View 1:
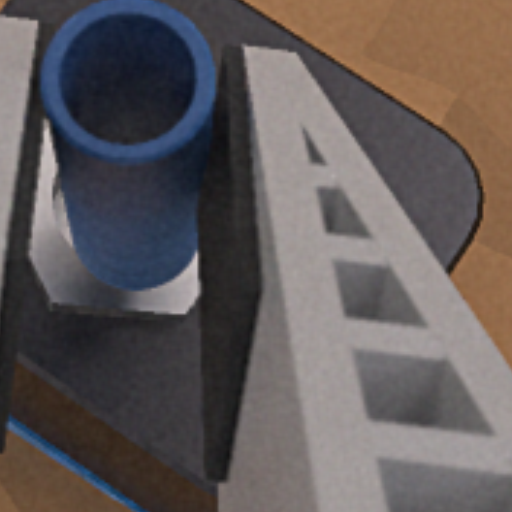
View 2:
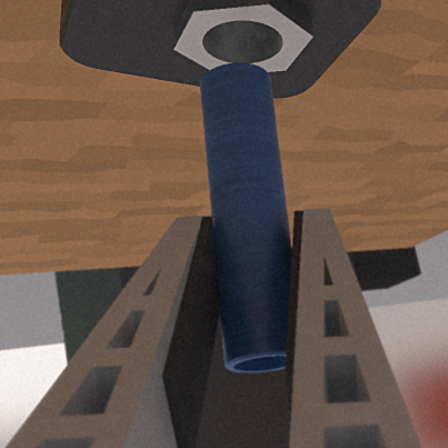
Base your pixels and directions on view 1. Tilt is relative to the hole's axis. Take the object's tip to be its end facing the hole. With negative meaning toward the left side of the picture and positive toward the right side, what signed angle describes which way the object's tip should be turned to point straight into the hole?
-5.3°

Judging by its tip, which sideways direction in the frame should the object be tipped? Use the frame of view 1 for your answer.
Left

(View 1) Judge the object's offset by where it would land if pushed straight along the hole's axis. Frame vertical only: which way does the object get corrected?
Toward the top

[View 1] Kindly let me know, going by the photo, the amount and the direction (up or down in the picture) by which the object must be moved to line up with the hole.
Up, 6 mm

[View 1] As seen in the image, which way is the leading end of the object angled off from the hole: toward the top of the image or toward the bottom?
top

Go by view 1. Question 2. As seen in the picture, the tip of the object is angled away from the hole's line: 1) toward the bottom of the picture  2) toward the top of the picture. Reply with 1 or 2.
2

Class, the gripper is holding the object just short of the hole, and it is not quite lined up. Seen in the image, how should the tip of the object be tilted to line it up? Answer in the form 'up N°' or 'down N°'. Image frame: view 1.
down 1.9°
